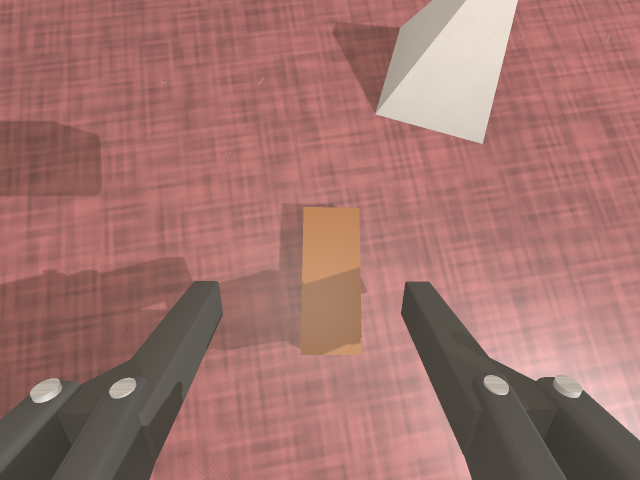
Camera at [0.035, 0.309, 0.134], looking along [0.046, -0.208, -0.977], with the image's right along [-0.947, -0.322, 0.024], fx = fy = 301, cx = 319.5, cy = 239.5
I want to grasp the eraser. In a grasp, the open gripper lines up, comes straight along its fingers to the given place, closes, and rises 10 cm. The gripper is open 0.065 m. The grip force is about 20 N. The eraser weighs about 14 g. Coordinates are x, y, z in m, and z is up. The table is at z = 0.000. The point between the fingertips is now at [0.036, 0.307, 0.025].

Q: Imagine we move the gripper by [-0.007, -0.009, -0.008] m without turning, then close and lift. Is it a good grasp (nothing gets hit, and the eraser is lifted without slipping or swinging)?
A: No.
